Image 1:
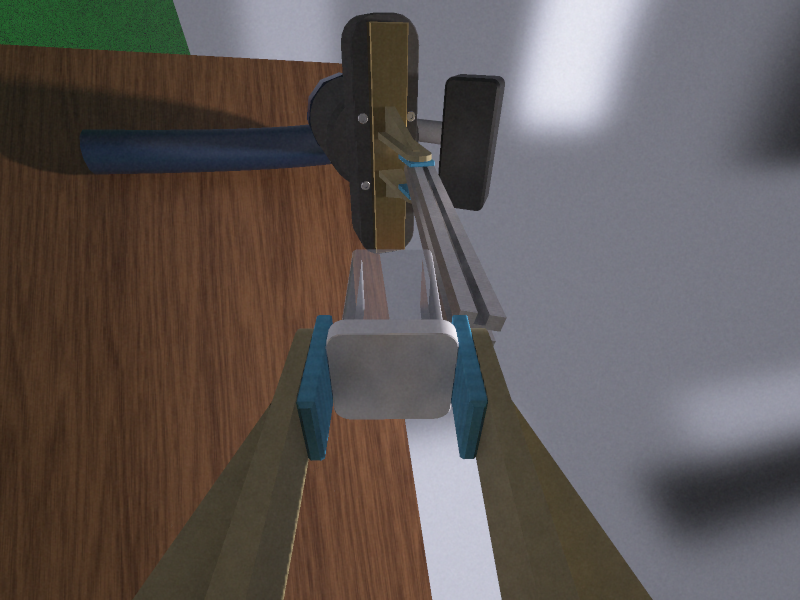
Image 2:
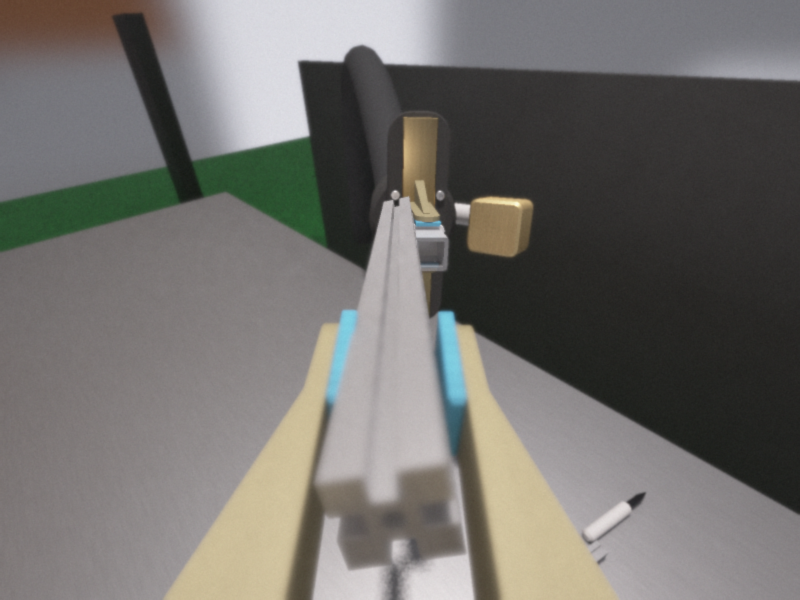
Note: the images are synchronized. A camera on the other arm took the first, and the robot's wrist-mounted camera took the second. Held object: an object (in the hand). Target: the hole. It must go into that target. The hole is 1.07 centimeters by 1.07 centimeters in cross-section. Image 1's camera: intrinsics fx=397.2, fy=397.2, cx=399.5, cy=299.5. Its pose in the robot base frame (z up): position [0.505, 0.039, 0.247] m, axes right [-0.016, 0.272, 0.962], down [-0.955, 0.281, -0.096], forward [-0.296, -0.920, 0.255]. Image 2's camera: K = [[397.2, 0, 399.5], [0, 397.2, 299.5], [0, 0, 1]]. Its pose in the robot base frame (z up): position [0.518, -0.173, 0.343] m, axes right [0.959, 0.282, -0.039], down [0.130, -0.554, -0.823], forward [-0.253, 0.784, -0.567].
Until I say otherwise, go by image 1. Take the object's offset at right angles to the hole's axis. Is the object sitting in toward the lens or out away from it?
out

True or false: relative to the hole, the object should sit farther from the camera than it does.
False

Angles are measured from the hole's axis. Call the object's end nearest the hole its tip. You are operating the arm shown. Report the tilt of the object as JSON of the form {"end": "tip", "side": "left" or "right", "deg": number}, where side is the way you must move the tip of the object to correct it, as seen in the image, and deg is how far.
{"end": "tip", "side": "left", "deg": 3}

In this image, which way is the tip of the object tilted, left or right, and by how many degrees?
Right, 3 degrees

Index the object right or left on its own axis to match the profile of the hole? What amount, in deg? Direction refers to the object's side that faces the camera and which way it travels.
13° left

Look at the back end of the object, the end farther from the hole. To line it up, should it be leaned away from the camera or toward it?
Toward it

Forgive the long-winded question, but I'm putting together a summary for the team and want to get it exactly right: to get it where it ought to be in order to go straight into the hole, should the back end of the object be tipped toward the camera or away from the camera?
Toward

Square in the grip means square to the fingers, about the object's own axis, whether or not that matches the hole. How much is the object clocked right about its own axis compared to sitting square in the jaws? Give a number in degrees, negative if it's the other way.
13

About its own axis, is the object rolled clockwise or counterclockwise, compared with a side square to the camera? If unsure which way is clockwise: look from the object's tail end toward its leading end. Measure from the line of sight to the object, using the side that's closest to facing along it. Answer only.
counterclockwise

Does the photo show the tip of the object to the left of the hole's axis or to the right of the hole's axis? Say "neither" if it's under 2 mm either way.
right

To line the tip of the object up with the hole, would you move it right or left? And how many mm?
14.7 mm left
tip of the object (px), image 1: (475, 333)
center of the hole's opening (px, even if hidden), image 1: (392, 282)
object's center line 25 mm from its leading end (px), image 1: (455, 273)
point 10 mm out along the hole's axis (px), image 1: (392, 255)
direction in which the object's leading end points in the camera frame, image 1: [0.06, 0.55, -0.83]
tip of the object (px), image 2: (399, 211)
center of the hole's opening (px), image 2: (431, 254)
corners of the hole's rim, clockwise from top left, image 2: (418, 241), (444, 241), (443, 266), (417, 266)
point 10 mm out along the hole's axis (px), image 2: (434, 260)
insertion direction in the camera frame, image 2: [-0.05, -0.35, 0.94]
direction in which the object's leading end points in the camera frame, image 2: [0.00, -0.38, 0.92]
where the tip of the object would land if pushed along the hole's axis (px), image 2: (398, 211)
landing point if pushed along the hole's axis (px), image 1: (476, 337)
